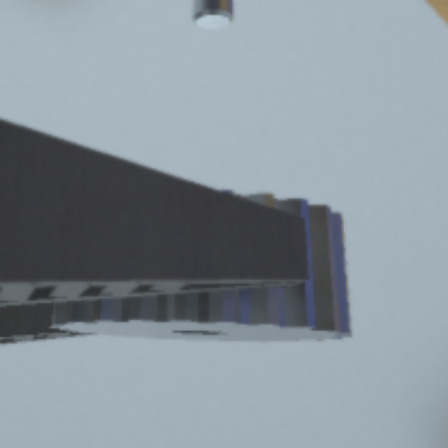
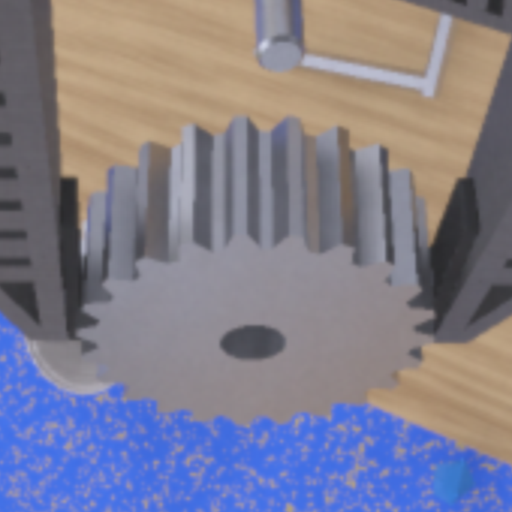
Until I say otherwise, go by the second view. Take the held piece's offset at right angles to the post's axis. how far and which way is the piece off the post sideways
4.1 mm left

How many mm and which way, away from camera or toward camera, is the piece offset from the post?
1.9 mm toward the camera.

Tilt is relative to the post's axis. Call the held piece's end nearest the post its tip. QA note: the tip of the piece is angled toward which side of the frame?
Right

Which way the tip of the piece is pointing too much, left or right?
It points too much to the right.

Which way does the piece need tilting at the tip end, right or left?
Left
